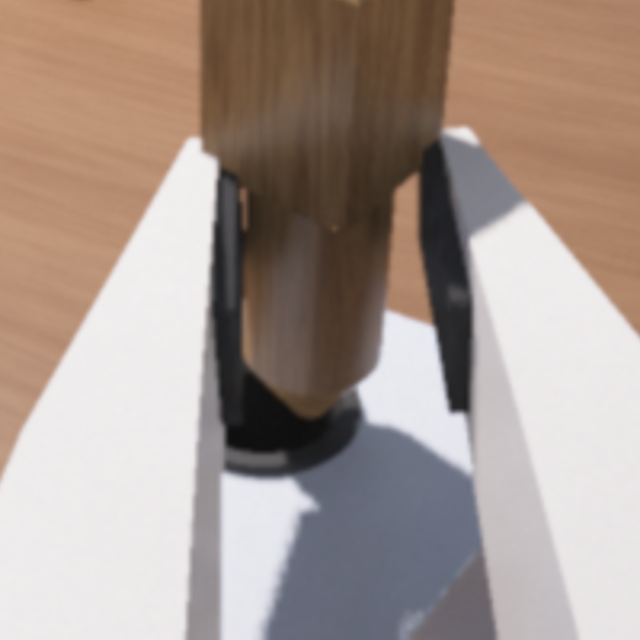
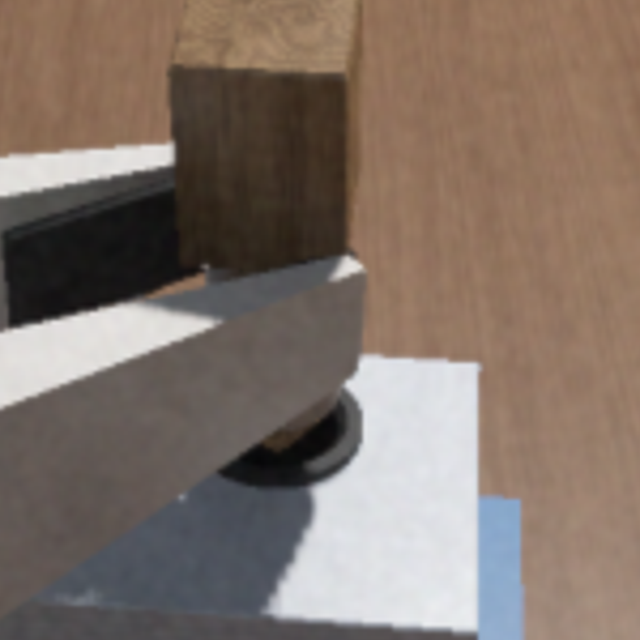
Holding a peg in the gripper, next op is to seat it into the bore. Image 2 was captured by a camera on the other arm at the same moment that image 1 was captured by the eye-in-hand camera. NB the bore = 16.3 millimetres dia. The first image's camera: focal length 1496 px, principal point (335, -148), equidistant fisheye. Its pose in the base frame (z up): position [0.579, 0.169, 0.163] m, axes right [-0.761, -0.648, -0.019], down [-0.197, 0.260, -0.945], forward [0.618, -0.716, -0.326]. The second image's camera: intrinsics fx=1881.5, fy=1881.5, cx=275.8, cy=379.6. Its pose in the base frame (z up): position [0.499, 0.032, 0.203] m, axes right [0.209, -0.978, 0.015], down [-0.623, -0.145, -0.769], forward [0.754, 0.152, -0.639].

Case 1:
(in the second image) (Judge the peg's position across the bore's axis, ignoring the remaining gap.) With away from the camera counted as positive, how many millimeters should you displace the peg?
5.8 mm
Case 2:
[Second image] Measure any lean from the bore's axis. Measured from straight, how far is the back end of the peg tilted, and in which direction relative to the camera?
5°, toward the camera
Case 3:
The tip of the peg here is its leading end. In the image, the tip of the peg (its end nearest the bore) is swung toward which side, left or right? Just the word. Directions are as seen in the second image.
right
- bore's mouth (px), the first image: (267, 403)
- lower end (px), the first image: (309, 406)
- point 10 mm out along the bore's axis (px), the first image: (263, 339)
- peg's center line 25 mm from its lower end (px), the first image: (317, 243)
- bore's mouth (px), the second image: (275, 418)
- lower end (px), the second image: (277, 438)
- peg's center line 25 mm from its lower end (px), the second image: (274, 291)
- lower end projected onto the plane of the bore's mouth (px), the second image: (277, 448)
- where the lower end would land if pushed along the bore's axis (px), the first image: (310, 417)
